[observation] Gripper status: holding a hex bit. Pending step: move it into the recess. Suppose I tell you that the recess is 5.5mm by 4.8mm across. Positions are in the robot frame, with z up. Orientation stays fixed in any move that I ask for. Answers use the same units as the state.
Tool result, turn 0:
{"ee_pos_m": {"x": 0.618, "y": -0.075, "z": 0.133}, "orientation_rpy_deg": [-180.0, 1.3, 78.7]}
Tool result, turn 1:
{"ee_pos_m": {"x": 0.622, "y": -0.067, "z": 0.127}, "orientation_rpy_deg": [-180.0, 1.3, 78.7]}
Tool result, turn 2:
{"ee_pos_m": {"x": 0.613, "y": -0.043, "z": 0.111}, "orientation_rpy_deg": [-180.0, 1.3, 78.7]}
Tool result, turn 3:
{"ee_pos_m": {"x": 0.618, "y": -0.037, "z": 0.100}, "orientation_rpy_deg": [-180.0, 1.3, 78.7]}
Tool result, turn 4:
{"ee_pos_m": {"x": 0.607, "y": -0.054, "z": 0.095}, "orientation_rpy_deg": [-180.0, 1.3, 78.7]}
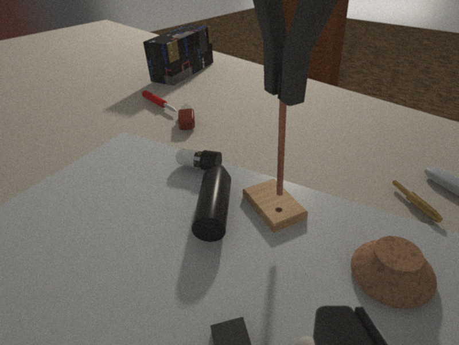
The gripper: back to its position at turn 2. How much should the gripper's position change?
{"x": 0.006, "y": 0.011, "z": 0.016}
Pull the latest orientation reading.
[-180.0, 1.3, 78.7]
